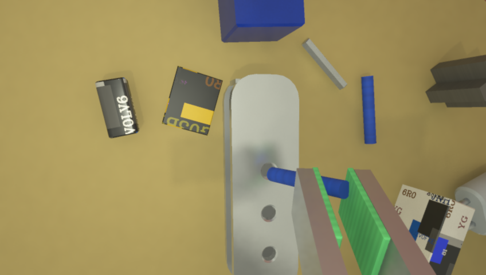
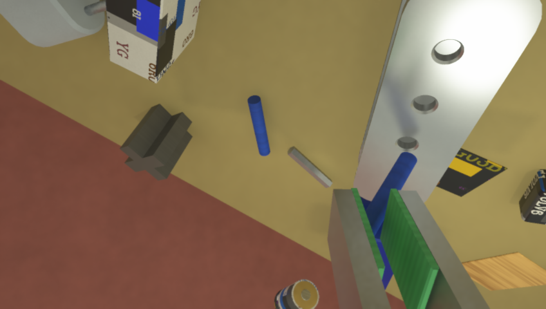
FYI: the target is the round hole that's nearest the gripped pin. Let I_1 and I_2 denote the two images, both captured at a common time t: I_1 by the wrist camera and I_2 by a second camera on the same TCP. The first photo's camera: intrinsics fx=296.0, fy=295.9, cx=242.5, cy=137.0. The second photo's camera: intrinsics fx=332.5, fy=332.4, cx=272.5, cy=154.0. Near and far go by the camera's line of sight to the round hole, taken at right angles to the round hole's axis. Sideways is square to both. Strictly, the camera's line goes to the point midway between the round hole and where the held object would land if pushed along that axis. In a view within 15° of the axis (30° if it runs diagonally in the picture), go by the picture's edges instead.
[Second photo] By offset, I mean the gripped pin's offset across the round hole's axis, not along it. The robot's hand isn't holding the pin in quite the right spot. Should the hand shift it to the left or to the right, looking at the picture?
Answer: It should shift it to the left.
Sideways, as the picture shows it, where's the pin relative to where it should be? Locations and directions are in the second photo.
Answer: Too far right
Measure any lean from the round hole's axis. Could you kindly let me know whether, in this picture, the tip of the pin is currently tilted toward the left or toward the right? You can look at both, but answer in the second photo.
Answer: The tip is tilted toward the right.
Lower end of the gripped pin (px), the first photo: (272, 174)
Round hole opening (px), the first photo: (269, 171)
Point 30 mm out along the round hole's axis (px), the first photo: (293, 184)
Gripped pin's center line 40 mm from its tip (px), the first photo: (337, 188)
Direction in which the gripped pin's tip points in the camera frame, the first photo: [-0.56, -0.04, 0.83]
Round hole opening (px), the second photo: (406, 144)
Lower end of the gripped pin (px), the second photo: (408, 158)
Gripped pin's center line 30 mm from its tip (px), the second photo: (376, 211)
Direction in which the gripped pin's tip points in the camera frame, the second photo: [0.59, -0.66, 0.46]
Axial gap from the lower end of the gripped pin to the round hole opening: 7.7 mm
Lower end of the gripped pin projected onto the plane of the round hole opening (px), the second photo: (409, 144)
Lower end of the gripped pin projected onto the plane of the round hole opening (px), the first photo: (267, 171)
